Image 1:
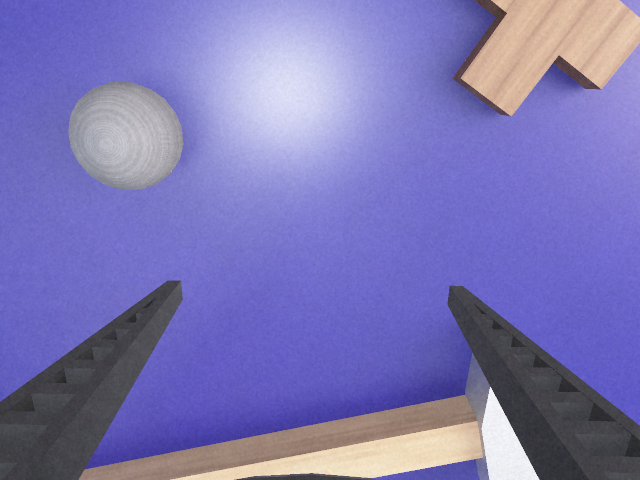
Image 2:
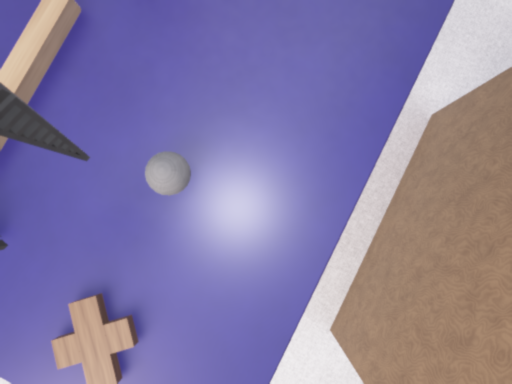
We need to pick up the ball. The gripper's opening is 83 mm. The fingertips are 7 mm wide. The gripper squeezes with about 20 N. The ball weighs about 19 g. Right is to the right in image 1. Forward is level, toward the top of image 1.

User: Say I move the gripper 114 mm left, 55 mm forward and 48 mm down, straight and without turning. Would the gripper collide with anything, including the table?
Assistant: Yes
